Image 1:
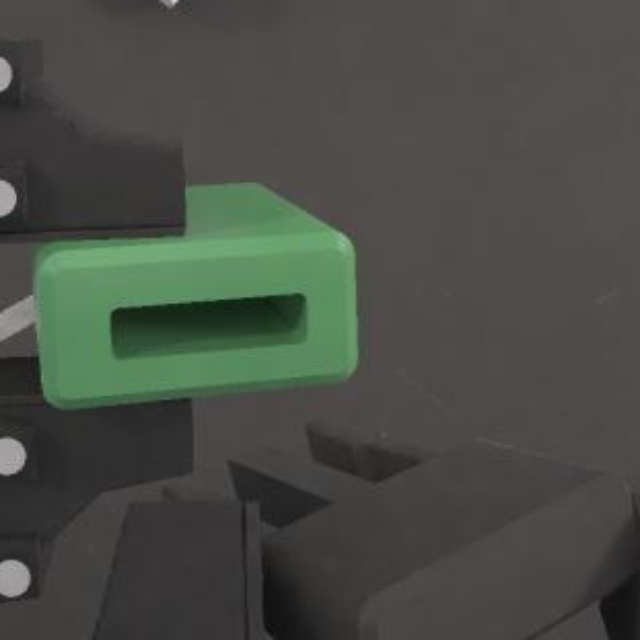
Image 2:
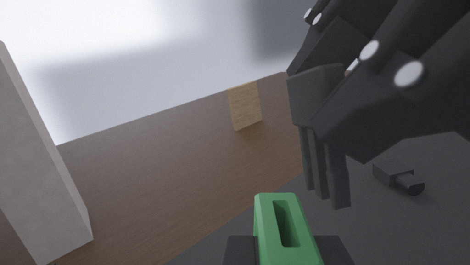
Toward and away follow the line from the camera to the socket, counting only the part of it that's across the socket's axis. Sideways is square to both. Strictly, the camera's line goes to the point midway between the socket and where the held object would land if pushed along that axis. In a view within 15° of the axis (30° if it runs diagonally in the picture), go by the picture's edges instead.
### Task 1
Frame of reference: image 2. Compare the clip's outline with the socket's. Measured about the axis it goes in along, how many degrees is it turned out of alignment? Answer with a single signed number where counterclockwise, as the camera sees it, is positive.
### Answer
+10 degrees

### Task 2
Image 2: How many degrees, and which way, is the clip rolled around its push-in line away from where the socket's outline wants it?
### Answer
10° counterclockwise.

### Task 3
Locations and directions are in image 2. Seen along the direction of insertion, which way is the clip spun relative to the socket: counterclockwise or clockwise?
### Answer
It's spun counterclockwise.

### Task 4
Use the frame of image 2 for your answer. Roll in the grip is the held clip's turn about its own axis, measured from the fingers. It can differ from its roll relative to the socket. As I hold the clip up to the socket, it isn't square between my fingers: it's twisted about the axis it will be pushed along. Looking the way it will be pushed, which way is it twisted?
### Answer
Counterclockwise

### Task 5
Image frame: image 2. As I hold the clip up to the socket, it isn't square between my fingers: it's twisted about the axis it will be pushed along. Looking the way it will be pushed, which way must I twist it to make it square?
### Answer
Clockwise

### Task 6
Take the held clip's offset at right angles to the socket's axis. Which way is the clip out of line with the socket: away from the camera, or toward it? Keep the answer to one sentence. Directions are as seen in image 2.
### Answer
It is out of line away from the camera.

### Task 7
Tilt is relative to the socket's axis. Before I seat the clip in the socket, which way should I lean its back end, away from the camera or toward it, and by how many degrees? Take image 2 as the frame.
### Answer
Toward the camera, by 12 degrees.

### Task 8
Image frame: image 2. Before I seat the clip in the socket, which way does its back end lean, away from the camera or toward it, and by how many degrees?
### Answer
Away from the camera, by 12 degrees.

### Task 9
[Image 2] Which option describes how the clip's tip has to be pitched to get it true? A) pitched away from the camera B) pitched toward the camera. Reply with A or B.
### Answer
A

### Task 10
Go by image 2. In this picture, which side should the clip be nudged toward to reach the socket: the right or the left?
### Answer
It should be nudged toward the left.

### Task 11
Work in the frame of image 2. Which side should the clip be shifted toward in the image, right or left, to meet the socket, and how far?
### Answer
Left, 13.3 mm

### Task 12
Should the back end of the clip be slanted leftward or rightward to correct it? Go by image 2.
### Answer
It should be slanted rightward.

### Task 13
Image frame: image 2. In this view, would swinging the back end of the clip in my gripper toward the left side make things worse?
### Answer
Yes

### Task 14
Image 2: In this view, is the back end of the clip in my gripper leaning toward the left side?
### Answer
Yes
